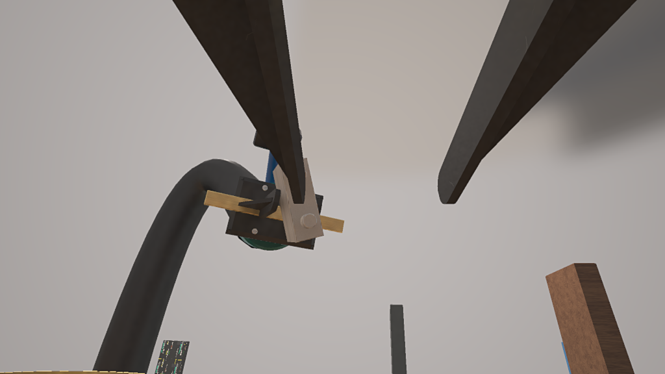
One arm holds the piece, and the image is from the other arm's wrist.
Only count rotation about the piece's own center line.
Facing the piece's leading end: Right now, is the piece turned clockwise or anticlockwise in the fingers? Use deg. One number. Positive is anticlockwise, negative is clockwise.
+24
